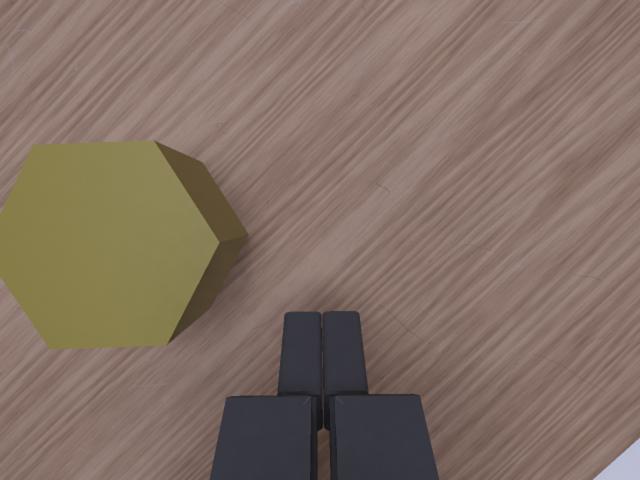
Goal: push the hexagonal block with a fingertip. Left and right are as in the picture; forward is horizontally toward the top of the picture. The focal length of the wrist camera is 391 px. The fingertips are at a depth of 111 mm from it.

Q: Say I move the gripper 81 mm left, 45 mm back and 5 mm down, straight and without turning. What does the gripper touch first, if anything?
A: Nothing
